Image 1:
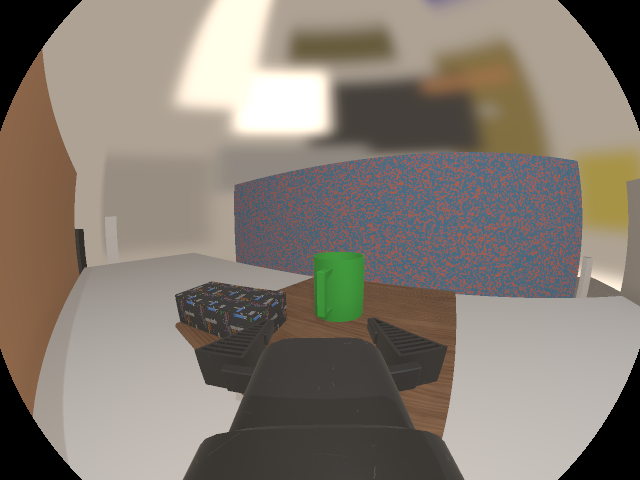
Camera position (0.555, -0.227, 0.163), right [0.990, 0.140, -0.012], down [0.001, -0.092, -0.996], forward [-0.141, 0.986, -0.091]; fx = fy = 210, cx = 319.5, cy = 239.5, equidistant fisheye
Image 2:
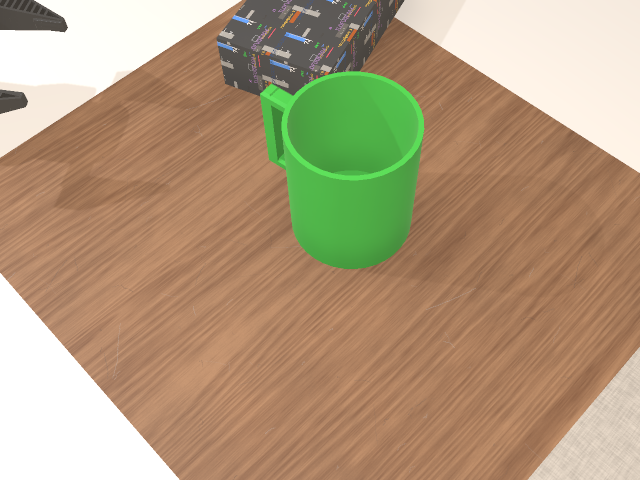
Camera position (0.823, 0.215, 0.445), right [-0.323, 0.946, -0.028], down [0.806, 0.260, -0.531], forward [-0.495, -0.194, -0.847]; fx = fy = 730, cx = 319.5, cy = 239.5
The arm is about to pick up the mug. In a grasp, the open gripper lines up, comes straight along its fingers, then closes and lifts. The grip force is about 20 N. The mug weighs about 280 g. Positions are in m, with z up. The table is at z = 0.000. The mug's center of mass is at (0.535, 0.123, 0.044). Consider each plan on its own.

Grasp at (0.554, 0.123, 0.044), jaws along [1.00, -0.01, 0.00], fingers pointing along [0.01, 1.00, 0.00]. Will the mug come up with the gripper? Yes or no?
No

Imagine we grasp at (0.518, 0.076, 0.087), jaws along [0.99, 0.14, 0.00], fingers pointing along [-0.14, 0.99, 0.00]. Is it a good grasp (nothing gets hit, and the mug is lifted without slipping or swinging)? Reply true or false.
true

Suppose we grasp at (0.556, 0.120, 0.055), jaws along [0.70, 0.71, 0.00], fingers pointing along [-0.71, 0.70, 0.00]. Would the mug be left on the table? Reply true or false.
true
